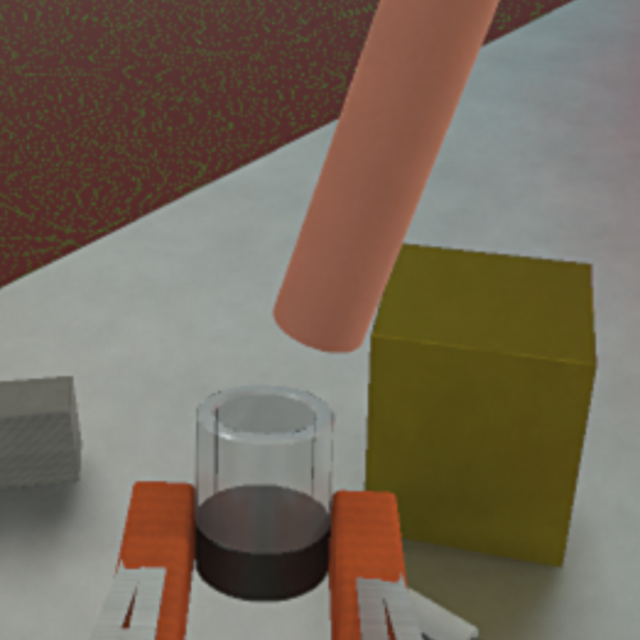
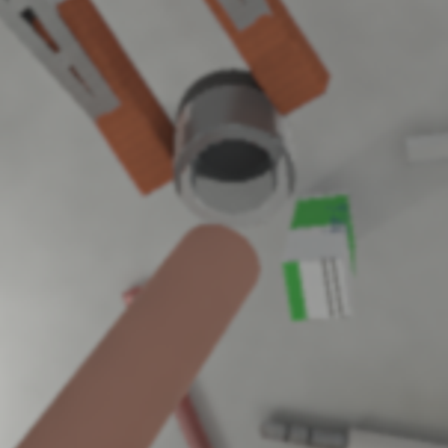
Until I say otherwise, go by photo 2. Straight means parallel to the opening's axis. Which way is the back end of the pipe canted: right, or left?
It's canted left.
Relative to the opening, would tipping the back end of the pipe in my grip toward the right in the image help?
Yes
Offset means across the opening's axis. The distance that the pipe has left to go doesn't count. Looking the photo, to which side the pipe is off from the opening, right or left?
Left
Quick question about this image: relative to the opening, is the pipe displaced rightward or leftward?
It's displaced leftward.
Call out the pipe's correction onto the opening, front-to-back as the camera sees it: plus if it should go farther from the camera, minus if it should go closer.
-9.2 mm
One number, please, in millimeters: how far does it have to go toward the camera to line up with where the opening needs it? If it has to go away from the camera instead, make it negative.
+9.2 mm
